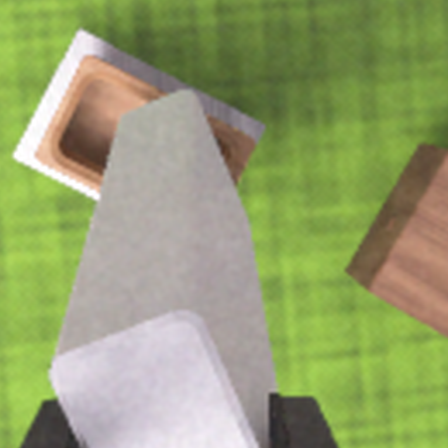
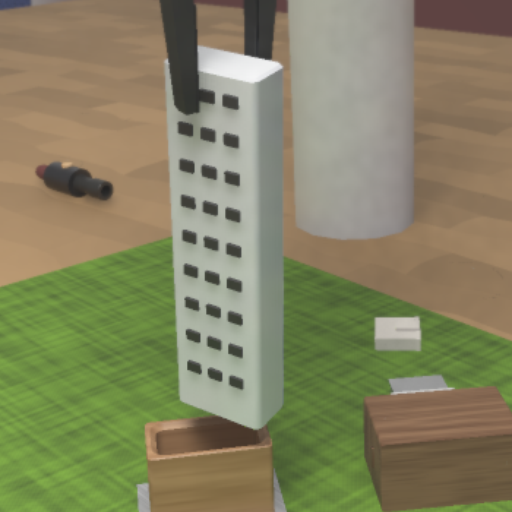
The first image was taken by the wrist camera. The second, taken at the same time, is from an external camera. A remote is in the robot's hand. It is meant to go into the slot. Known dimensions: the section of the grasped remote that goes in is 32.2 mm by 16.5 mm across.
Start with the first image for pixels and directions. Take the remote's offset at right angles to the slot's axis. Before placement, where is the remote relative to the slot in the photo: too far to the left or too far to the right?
It's too far to the right.

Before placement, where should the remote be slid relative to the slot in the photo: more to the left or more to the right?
It should be slid more to the left.

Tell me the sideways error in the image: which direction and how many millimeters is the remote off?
Right, 7.4 mm

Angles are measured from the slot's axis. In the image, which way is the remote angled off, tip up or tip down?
Tip up

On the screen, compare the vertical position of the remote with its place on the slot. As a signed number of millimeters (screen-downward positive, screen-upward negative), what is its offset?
+3.9 mm

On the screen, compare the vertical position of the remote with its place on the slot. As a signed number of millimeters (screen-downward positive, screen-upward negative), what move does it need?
-3.9 mm

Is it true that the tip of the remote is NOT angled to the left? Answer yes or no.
yes

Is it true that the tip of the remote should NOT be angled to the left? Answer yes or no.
no

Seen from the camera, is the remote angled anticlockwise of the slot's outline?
No

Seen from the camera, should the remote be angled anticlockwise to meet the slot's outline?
Yes

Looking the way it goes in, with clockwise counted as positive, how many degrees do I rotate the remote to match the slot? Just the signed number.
-40

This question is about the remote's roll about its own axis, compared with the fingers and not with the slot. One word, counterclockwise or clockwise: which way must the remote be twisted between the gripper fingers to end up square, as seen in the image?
clockwise

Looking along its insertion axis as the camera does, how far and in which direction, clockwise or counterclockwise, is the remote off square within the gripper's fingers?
It's 21° counterclockwise off square in the fingers.
